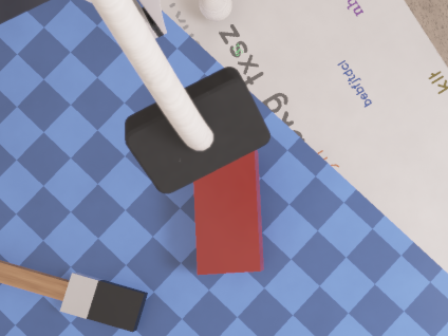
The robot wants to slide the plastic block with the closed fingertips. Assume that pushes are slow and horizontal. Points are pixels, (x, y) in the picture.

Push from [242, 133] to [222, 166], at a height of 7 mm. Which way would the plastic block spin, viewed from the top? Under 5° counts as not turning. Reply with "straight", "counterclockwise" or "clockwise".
counterclockwise
